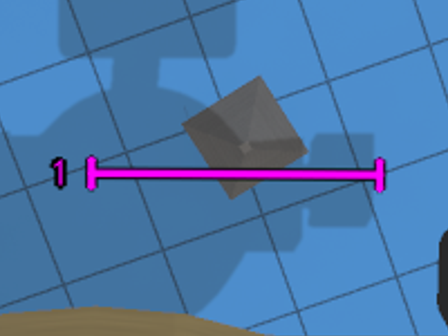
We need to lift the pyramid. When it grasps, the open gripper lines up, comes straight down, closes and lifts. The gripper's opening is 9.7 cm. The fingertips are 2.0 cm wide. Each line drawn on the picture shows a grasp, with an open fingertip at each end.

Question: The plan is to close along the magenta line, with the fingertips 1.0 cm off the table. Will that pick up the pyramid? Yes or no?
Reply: No
